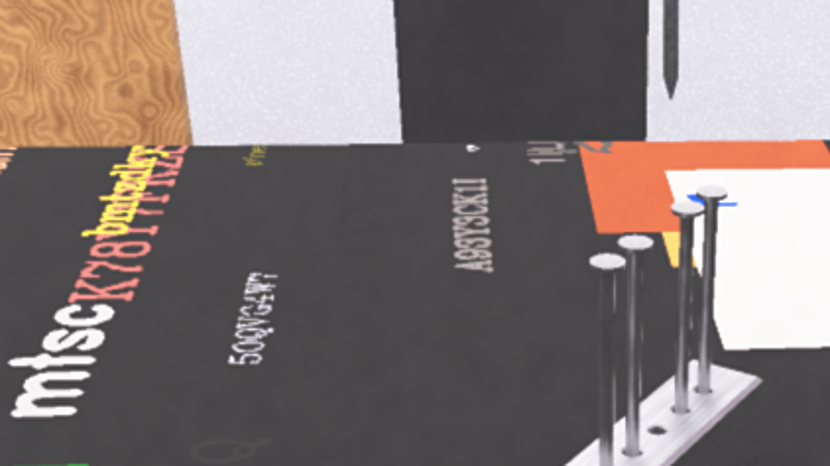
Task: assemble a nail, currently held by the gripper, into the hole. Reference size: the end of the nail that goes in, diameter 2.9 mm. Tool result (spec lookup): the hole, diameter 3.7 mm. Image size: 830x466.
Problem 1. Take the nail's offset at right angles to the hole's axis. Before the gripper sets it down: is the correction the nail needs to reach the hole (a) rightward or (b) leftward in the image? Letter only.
b

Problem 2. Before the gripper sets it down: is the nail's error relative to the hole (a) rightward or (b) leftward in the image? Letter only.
a

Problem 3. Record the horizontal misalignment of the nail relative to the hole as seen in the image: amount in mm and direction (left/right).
1.0 mm right

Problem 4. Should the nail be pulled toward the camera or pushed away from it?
pushed

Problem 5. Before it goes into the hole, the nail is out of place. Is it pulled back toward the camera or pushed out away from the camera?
Pulled back

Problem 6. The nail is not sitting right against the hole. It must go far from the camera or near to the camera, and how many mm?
Far from the camera, by 1.6 mm.
